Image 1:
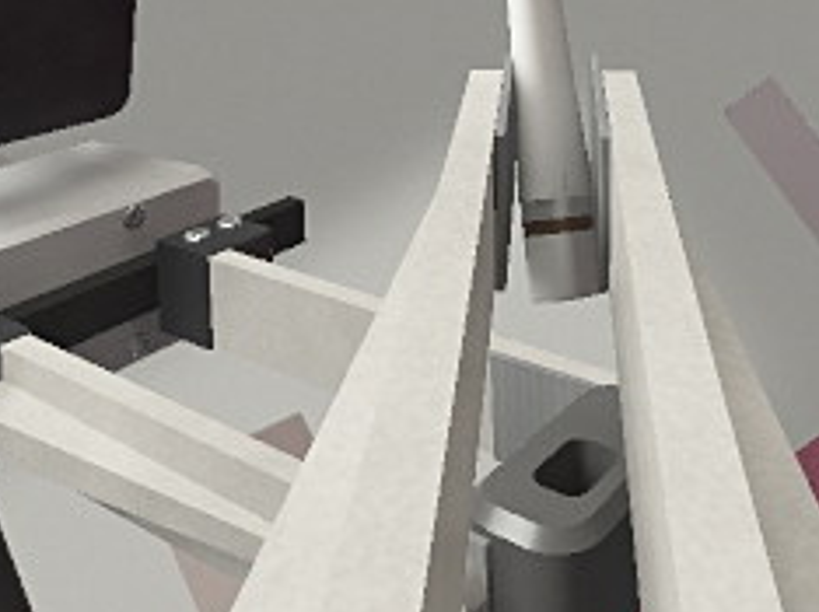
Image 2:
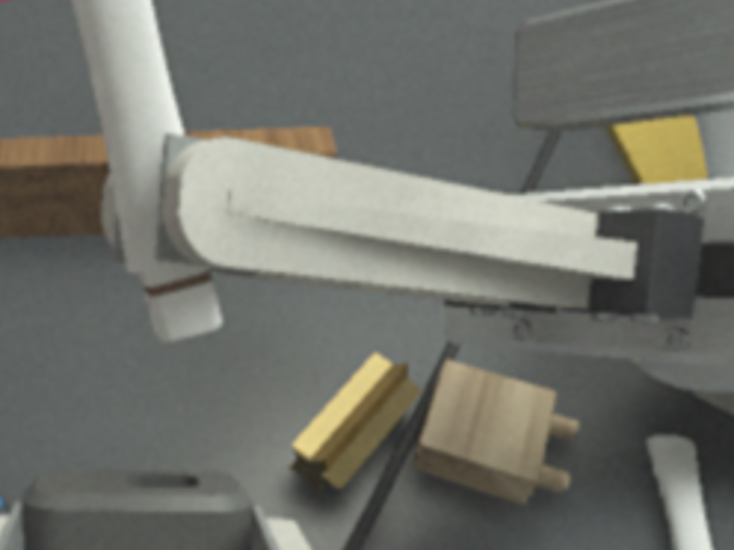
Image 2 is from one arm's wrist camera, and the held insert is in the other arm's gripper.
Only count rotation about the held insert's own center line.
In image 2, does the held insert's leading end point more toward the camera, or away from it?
Away
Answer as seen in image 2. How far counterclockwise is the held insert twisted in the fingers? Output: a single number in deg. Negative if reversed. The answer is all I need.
-30
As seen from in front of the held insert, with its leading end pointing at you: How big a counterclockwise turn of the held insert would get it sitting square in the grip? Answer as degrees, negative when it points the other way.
-30
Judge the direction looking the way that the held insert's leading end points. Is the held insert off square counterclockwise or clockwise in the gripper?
Clockwise
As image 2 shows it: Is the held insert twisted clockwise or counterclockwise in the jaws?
Clockwise
